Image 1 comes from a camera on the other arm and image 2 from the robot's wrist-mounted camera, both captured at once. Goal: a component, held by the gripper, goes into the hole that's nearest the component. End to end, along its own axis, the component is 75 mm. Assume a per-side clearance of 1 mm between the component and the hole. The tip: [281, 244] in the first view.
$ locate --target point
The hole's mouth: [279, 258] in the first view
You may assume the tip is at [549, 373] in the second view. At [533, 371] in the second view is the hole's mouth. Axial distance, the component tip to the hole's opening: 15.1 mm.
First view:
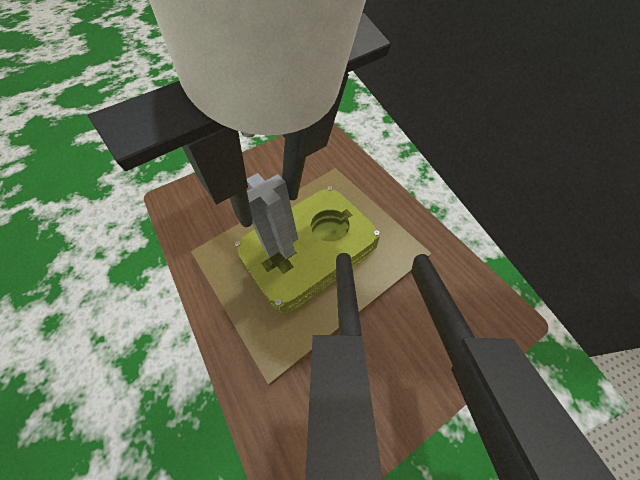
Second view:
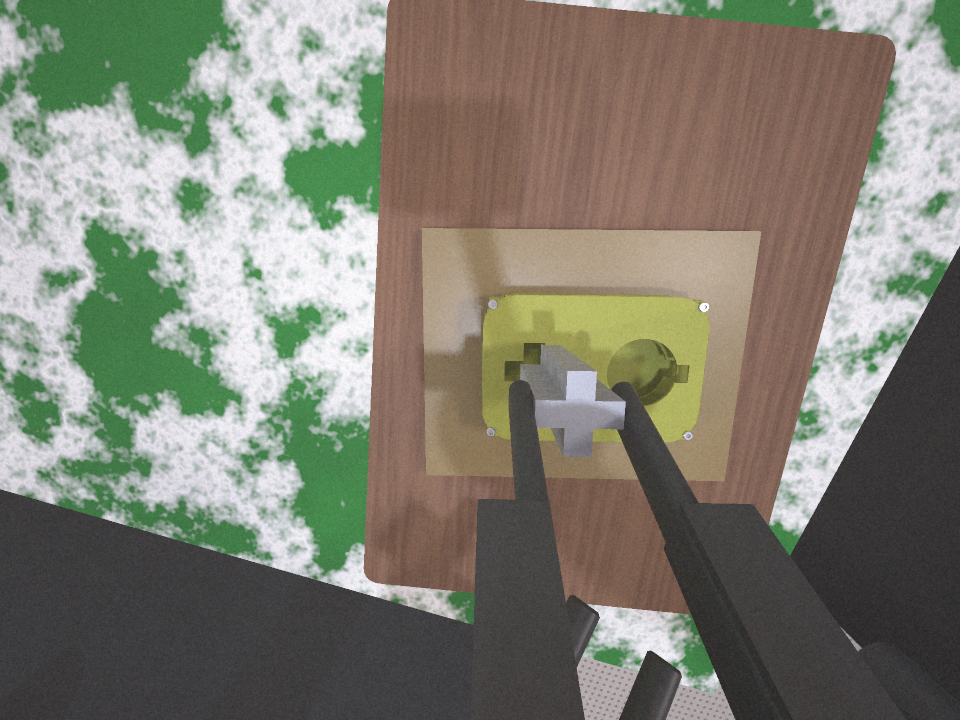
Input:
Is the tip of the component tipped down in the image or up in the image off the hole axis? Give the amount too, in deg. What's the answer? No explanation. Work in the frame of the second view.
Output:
down, 2°

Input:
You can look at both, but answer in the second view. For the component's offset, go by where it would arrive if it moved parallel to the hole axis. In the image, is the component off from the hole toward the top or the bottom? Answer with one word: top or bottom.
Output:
top

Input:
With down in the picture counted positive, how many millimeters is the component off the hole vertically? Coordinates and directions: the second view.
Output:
-2.3 mm

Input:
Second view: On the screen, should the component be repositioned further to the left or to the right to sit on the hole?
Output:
It should be repositioned further to the left.

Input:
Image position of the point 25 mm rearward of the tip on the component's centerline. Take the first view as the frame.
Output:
[276, 229]

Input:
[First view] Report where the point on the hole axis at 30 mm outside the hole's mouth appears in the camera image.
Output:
[273, 242]

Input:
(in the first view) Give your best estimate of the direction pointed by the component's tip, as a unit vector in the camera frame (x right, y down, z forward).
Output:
[0.06, 0.54, 0.84]

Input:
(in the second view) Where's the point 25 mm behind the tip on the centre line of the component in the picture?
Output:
[557, 384]

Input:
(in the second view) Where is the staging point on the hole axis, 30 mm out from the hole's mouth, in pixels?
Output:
[540, 385]

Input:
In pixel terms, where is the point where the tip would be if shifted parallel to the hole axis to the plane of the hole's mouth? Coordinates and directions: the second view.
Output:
[545, 367]

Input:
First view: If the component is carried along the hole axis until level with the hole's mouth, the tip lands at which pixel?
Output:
[283, 252]

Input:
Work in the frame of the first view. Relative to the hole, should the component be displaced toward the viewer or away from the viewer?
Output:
Toward the viewer

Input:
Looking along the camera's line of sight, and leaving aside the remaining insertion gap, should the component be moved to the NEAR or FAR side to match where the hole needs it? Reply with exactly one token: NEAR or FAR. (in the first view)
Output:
NEAR
